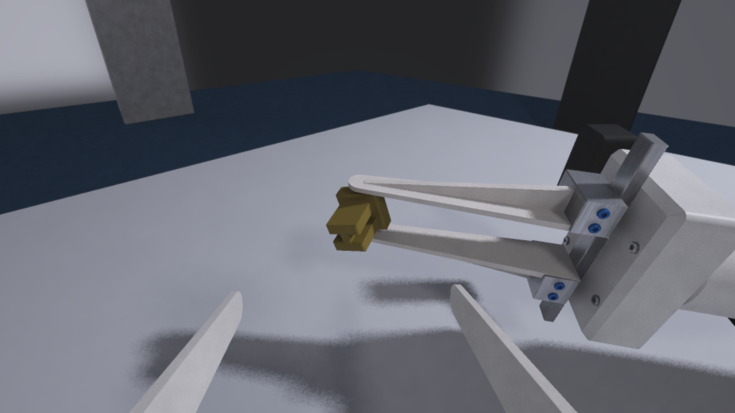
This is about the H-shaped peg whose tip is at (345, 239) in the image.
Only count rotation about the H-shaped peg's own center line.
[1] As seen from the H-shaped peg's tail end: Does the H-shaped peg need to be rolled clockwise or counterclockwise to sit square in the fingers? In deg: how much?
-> Counterclockwise, 20°
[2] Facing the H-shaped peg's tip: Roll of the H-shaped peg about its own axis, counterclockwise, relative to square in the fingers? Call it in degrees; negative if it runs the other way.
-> 20
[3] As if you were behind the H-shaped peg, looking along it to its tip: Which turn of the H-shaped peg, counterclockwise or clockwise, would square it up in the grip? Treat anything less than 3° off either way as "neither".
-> Counterclockwise
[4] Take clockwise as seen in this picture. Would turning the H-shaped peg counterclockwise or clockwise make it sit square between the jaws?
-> Clockwise
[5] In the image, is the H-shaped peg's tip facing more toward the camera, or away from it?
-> Toward
